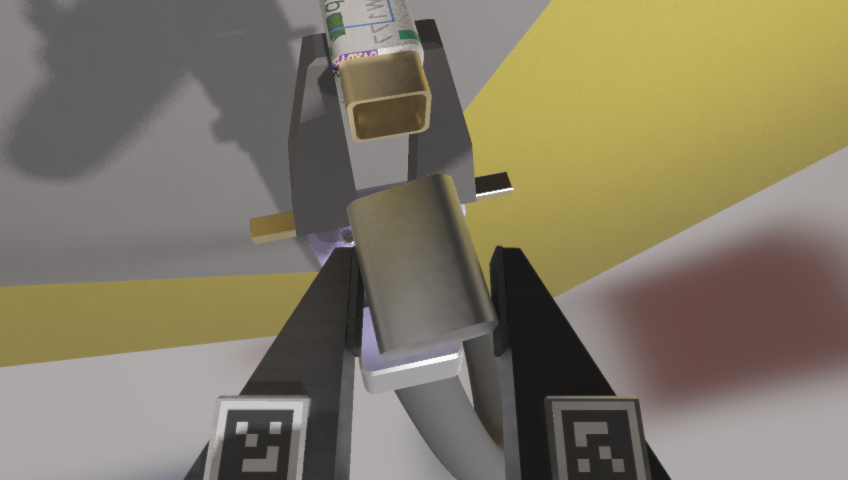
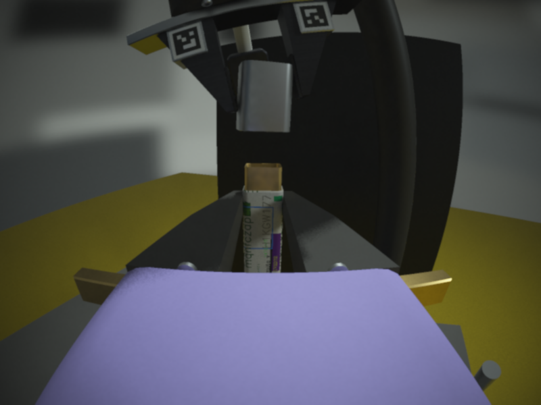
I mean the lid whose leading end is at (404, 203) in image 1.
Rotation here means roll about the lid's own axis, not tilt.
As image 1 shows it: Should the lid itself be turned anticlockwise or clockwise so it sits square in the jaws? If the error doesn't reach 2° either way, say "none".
Clockwise
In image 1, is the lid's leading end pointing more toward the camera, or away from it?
Away
